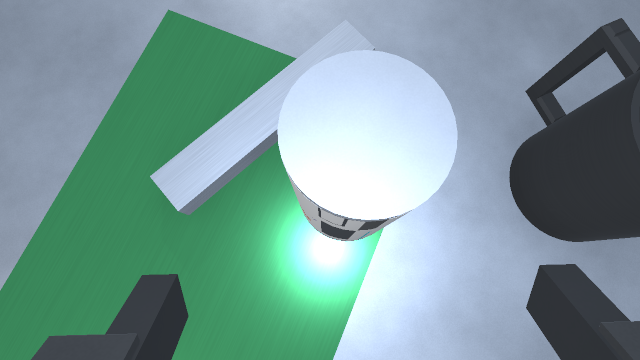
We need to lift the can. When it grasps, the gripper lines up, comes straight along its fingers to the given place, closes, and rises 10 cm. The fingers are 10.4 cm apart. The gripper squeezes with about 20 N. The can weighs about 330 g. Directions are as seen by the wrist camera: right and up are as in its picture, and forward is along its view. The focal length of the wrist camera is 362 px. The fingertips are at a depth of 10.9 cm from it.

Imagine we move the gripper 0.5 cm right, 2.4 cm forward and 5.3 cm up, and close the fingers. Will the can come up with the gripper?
Yes.

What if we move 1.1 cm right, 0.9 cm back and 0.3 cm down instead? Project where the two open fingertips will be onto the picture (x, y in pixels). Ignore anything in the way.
(212, 312) and (588, 303)

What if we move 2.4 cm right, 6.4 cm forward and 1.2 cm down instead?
(283, 276) and (501, 271)

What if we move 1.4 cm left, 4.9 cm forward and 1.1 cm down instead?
(194, 283) and (432, 277)

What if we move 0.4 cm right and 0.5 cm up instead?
(199, 277) and (543, 268)

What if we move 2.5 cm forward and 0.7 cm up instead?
(209, 252) and (491, 245)

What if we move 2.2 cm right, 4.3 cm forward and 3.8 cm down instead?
(274, 350) and (522, 344)

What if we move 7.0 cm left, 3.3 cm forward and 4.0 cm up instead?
(37, 164) and (302, 157)
